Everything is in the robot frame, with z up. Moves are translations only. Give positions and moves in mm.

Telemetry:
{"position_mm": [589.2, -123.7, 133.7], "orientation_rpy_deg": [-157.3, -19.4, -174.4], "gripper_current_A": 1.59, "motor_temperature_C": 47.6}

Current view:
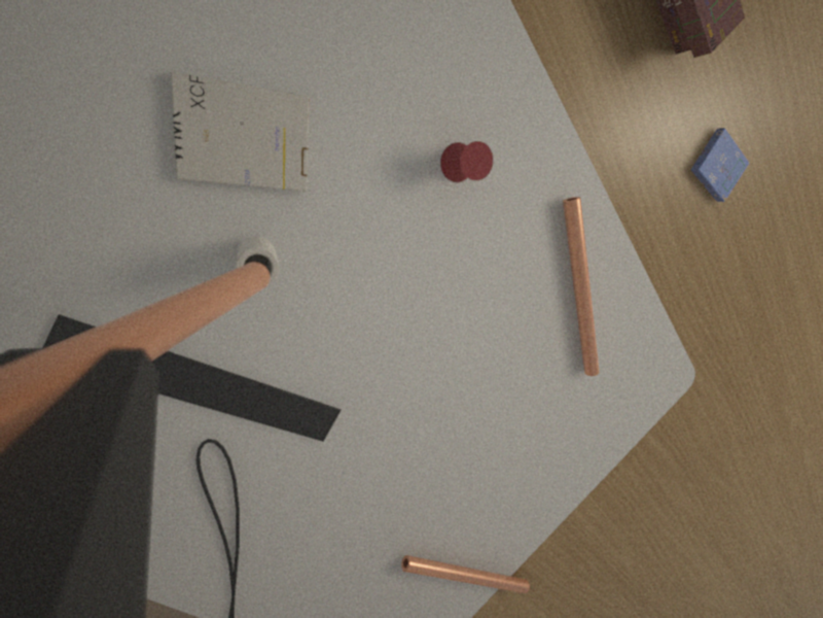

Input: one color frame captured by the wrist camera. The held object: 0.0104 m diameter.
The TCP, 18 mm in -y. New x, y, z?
[589.2, -141.7, 133.7]

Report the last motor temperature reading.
47.6 C
